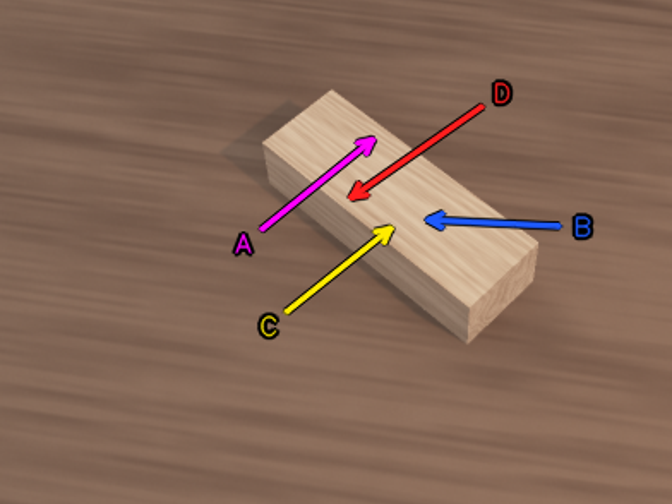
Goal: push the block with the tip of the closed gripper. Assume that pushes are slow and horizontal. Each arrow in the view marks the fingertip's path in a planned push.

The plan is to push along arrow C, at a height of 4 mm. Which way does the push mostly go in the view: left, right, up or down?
right

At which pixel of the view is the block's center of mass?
(396, 211)

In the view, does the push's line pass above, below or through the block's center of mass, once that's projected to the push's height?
Through it

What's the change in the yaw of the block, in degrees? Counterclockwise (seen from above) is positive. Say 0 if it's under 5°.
0
